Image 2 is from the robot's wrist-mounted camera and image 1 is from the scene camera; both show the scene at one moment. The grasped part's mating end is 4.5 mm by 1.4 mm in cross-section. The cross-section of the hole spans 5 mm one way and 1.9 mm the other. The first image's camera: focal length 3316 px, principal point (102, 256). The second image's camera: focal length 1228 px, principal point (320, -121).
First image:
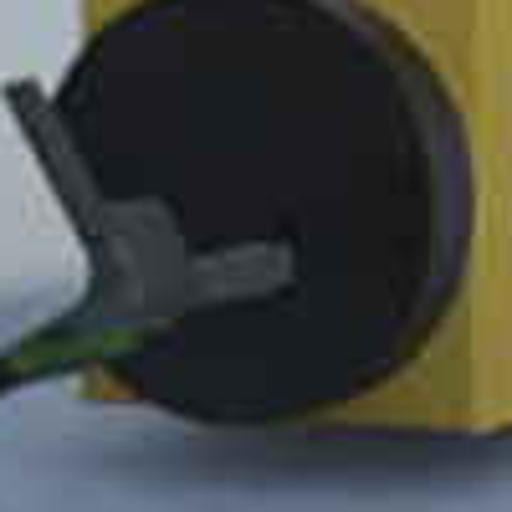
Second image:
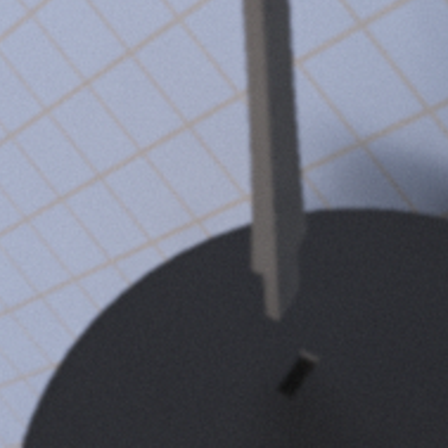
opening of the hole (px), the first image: (287, 241)
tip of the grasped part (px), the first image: (287, 264)
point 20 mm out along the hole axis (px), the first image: (225, 252)
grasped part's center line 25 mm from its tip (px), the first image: (208, 279)
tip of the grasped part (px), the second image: (283, 303)
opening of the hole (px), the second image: (296, 373)
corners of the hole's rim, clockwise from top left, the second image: (301, 352), (316, 360), (291, 395), (275, 387)
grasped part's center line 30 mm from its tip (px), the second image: (270, 74)
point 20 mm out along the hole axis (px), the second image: (289, 233)
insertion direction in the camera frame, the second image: [0.02, 0.87, 0.50]
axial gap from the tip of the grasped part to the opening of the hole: 6 mm
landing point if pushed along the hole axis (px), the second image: (285, 343)
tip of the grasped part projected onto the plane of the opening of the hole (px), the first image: (306, 260)
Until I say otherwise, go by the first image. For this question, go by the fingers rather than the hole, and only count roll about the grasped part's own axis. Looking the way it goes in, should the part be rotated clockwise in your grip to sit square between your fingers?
No
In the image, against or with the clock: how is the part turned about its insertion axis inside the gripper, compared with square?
with the clock
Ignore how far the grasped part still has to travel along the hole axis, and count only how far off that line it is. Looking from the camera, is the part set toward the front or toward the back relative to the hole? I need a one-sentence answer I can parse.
It is set toward the front.
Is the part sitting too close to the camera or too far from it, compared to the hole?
Too close
